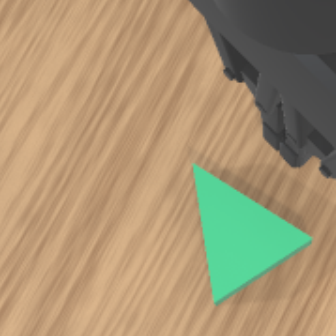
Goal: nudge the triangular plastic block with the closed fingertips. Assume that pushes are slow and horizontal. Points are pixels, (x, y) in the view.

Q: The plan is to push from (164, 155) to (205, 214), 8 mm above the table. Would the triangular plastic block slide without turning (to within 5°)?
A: No.
